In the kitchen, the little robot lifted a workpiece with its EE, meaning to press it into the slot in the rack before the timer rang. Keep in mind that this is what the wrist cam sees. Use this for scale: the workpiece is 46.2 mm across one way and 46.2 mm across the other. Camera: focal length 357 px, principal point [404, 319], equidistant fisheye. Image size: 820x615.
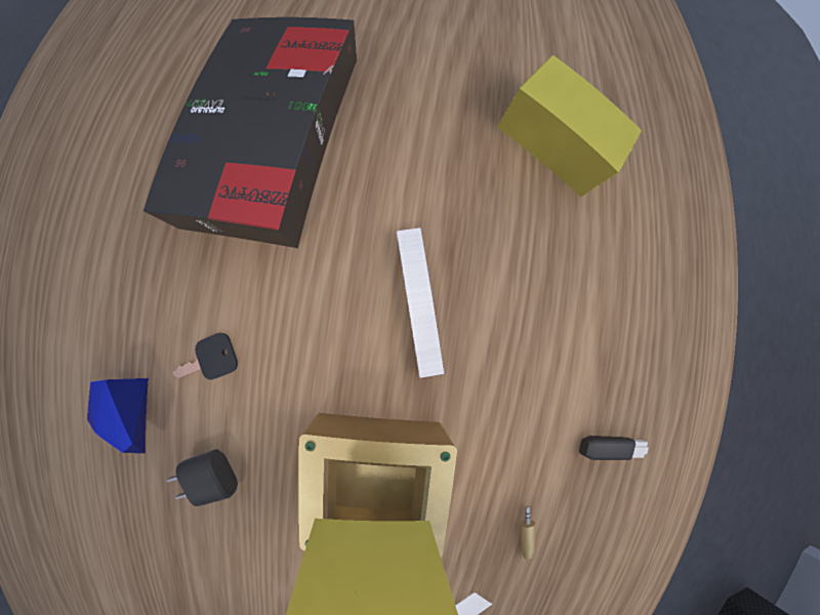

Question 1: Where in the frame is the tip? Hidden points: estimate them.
[372, 563]

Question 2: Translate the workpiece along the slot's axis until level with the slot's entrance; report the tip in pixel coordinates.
[373, 527]

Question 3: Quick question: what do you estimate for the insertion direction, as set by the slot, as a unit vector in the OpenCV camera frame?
[-0.06, 0.02, 1.00]

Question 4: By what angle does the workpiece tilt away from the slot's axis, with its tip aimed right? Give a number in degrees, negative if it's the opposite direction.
-1

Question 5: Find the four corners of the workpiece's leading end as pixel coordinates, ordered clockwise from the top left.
[317, 518], [427, 521], [421, 597], [323, 596]

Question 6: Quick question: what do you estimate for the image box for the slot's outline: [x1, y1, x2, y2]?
[326, 462, 427, 548]

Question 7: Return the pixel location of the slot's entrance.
[374, 509]

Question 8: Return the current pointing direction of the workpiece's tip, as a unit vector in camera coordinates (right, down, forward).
[-0.08, 0.02, 1.00]

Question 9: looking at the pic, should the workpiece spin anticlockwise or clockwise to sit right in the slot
clockwise

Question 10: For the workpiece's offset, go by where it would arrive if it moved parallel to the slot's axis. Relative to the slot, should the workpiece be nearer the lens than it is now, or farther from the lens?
Nearer

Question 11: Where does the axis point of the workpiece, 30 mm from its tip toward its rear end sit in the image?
[372, 609]

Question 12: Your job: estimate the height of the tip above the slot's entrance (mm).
30.8 mm

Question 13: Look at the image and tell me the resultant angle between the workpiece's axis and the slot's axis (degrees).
1°
